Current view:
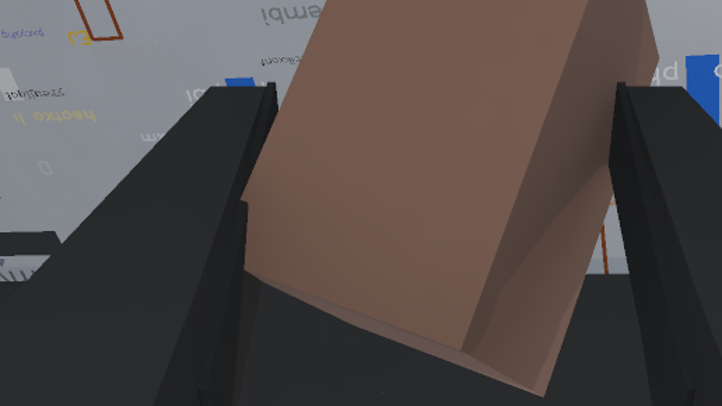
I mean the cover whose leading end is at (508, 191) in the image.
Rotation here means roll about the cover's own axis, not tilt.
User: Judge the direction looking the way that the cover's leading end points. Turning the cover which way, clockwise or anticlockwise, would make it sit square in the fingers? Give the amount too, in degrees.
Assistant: Anticlockwise, 22 deg
